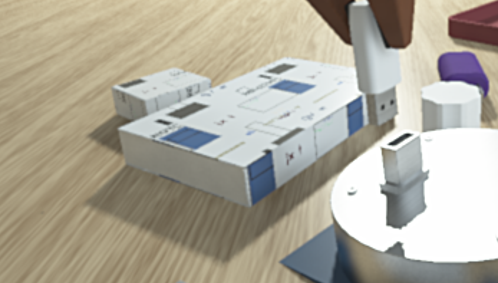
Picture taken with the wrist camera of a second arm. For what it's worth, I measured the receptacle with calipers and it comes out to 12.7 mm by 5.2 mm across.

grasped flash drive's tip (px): (384, 119)
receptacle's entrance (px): (400, 139)
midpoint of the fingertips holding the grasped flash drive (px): (377, 44)
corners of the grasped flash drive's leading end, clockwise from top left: (368, 124), (389, 112), (399, 114), (378, 126)
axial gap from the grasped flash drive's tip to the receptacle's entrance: 8 mm
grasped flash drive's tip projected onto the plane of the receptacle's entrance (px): (386, 140)
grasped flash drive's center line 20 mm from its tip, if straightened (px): (377, 64)
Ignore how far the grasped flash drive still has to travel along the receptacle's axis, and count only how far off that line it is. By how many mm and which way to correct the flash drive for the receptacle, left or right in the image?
5 mm right
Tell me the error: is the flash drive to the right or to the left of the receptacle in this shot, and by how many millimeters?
To the left, 5 millimeters
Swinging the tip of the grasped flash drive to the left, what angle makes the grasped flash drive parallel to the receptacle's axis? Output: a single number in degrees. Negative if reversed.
0
